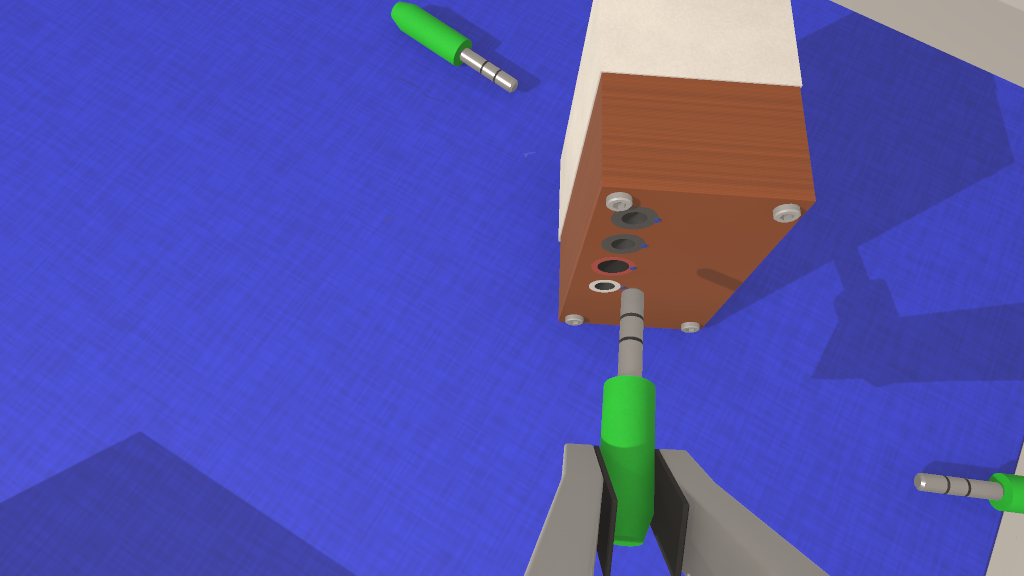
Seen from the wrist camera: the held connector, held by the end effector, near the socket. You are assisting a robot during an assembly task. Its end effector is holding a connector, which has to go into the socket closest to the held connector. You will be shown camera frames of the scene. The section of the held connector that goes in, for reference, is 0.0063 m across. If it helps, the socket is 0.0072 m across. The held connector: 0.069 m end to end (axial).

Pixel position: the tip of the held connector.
(632, 292)
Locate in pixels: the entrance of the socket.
(623, 244)
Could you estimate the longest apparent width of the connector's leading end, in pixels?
16 px
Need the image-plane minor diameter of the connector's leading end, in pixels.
9 px
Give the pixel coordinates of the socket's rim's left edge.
(611, 244)
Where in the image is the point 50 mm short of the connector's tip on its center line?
(626, 460)
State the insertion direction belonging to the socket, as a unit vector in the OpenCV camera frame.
[0.05, -0.92, 0.39]
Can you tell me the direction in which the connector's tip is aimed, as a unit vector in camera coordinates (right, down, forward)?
[0.12, -0.83, 0.55]
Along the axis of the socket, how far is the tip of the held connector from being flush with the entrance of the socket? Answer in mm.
17.2 mm
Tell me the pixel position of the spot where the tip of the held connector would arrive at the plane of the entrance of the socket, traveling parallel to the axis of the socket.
(631, 238)
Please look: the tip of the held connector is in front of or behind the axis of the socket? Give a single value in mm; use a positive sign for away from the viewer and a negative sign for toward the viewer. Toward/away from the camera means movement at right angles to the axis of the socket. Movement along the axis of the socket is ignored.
-3.8
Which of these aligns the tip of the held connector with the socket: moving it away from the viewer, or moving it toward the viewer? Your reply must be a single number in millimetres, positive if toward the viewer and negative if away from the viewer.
-3.8
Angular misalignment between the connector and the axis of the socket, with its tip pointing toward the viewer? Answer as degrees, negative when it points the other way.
-11
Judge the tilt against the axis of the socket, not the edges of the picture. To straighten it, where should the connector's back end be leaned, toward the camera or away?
It should be leaned away from the camera.
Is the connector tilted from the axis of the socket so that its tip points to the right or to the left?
Right
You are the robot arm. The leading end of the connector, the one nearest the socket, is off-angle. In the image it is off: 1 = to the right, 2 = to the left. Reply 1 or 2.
1
